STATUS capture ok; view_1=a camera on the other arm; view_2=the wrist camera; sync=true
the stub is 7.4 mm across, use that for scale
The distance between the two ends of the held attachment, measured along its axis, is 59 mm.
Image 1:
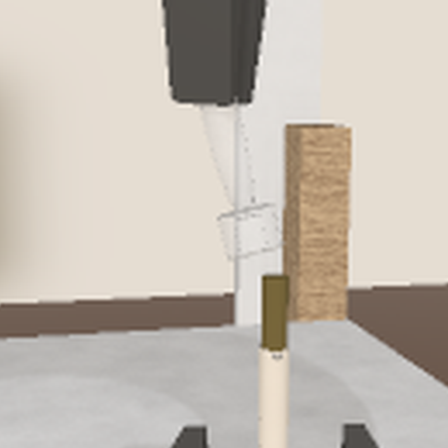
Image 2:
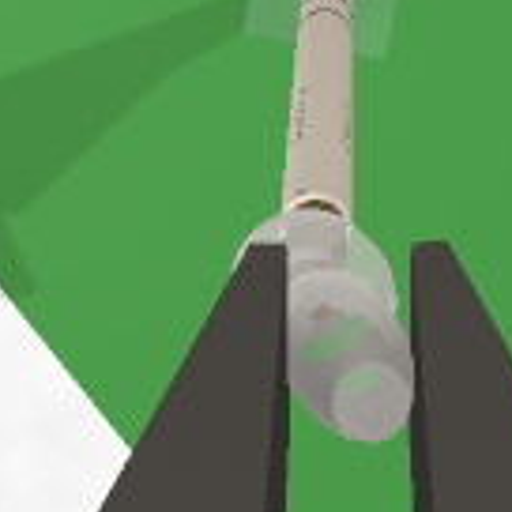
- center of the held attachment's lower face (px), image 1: [256, 253]
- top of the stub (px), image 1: [275, 276]
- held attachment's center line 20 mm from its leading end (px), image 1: [237, 181]
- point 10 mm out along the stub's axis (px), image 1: [275, 239]
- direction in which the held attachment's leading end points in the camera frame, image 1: [0.25, 0.97, 0.00]
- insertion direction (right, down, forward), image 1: [-0.02, 0.98, 0.21]
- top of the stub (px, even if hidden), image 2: [312, 306]
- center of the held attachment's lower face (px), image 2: [306, 284]
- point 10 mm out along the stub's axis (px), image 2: [309, 352]
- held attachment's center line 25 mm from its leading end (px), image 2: [327, 323]
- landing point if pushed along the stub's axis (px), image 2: [307, 259]
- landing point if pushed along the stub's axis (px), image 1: [255, 274]
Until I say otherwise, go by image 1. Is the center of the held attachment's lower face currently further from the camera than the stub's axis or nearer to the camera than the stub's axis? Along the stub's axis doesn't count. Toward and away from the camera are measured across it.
further
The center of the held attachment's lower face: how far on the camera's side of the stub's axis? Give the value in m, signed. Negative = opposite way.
-0.0016
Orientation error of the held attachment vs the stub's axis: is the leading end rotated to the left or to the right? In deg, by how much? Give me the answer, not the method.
right, 15°
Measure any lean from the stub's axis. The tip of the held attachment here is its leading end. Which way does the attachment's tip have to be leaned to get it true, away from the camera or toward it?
Away
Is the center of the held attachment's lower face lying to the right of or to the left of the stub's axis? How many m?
left, 0.0053 m
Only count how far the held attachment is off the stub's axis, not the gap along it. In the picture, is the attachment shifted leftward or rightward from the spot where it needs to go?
It's shifted leftward.
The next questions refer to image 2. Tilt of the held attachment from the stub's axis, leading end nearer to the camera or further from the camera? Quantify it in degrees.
further, 19°
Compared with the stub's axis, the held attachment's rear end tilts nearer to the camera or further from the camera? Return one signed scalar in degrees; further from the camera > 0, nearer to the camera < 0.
-19
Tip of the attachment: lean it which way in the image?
Right
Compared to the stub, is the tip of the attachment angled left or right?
Left.
